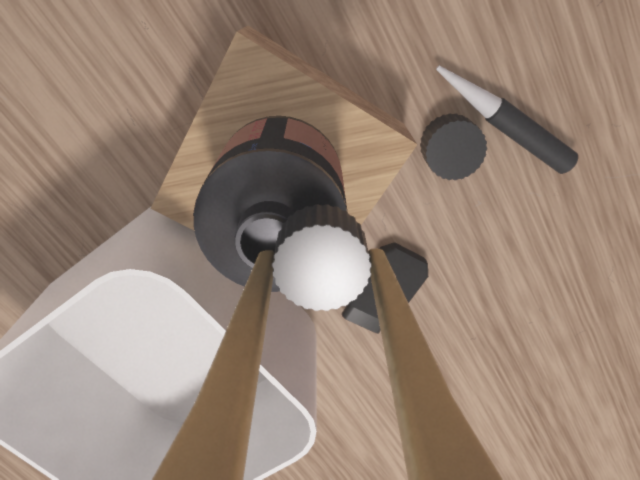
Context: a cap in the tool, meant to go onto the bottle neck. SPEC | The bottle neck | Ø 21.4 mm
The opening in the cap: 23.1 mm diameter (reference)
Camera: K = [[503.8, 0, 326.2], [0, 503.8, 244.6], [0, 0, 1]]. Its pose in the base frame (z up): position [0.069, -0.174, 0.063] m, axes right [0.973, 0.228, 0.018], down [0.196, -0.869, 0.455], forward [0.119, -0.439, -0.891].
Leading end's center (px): (321, 246)
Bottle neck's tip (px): (267, 243)
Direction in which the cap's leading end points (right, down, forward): [-0.02, -0.45, 0.89]
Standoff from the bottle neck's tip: 1.5 mm
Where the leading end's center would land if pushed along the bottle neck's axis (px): (321, 243)
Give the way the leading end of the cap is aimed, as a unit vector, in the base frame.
[0.00, 0.00, -1.00]
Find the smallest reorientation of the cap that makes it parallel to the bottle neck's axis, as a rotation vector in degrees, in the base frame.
[0, 0, 0]
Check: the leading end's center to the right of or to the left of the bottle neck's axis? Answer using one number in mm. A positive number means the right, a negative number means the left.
16.9
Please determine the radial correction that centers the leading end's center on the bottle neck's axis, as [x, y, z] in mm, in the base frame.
[-16.6, -3.7, 0.0]
